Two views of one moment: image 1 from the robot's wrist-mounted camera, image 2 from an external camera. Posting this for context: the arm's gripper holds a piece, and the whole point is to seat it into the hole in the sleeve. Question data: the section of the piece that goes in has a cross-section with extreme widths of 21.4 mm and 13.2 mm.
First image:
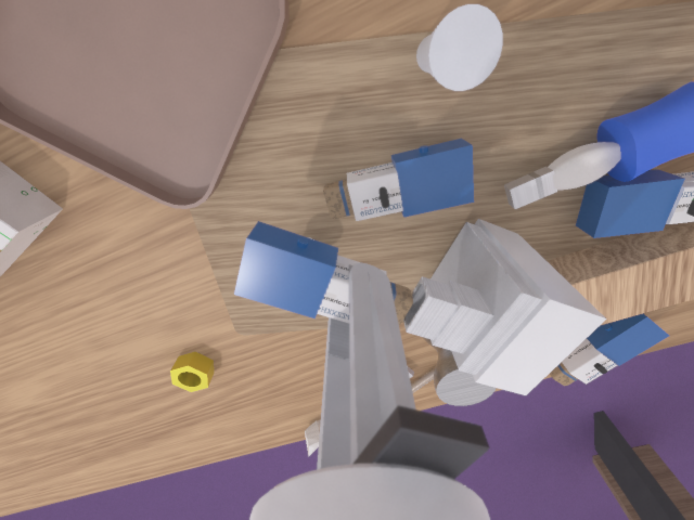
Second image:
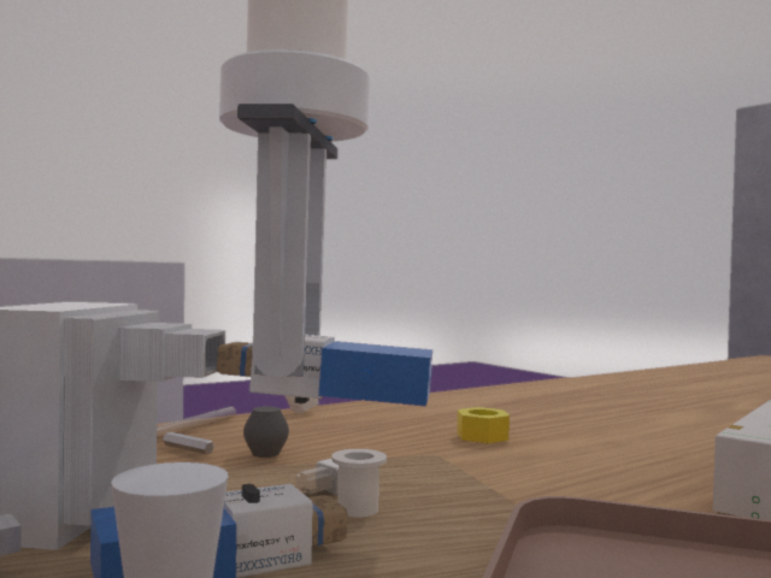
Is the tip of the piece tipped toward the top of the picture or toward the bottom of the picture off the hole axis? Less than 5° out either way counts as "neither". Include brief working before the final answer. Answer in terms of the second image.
Tip at (224, 357)
50 mm back along its center line: (336, 367)
If it were straight, that would be at (336, 361)
The difference has a component of 6.1 px toward the bottom of the picture
At about 2.32 px/mm, that's 6.1 / 2.32 = 2.6 mm
Its tail end leans asin(2.6 / 50) = 3° that way, so its tip points toward the top of the picture
Answer: neither
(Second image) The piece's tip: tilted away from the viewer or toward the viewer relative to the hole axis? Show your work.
If it were straight, the piece would be seen about 70° from end-on
It's seen about 72° from end-on
Its tail end leans 72 - 70 = 2° away from the viewer, so its tip points toward the viewer
Answer: Toward
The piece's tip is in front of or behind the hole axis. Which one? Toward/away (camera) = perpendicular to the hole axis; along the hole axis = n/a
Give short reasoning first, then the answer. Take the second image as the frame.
The second image: tip at (224, 357), hole at (215, 352)
The first image: tip at (404, 308), hole at (413, 304)
Let g be the gap along the axis, d the offset away from the second image's camera, and s the offset downward in the second image
s ≈ 1.7 mm
In the second image it looks 4.0 mm out along the axis: 0.94 g + 0.35 d = 4.0
In the first image it looks 3.8 mm across the axis (down is positive): 0.76 d - 0.65 s = 3.8
Solving: g = 1.9 mm, d = 6.5 mm
Answer: Behind
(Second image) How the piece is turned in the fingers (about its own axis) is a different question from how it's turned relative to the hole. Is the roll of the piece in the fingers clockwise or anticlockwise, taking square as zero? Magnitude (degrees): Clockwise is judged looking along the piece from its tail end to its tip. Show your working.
Across its tip, its midline runs from (223, 370) to (225, 343)
Square in the fingers, that would run from (223, 370) to (225, 343)
So it's rolled about 0°
Answer: 0°
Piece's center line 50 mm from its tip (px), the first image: (320, 281)
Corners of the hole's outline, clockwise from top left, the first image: (420, 281), (426, 296), (406, 326), (402, 310)
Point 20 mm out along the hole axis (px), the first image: (380, 293)
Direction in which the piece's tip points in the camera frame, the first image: [0.94, 0.31, 0.14]
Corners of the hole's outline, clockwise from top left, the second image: (206, 339), (224, 334), (224, 365), (205, 372)
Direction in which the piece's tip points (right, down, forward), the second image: [-0.99, -0.08, 0.10]
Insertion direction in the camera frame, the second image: [-0.99, -0.03, 0.12]
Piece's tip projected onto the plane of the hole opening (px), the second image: (220, 356)
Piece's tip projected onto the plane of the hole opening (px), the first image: (407, 309)
